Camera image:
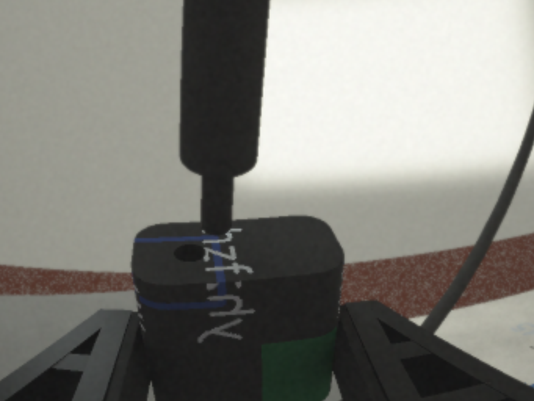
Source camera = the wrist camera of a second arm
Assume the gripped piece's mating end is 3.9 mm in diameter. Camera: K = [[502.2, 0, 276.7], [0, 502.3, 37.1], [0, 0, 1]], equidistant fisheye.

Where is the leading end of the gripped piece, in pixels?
(216, 225)
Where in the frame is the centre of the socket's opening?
(190, 252)
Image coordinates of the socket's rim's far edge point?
(189, 244)
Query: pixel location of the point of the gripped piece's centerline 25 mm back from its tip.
(224, 38)
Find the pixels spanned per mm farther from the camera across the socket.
4.3
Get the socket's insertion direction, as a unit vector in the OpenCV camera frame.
[-0.01, 0.98, 0.17]
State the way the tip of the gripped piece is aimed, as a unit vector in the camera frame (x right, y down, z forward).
[-0.09, 0.94, 0.33]
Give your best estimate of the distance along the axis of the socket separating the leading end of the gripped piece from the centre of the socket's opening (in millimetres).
3.6 mm
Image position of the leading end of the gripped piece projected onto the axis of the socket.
(188, 229)
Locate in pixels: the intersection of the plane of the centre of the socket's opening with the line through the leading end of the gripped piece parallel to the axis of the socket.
(217, 249)
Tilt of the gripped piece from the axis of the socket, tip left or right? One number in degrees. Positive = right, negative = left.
-3
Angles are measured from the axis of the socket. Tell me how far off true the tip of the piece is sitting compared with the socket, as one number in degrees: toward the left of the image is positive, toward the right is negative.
3°
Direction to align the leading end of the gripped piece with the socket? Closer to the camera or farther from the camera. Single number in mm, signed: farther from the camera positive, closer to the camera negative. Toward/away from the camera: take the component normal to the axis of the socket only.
-0.5
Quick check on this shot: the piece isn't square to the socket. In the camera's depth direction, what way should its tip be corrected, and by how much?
Toward the camera, 10°
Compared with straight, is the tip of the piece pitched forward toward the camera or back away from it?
The tip is pitched back away from the camera.
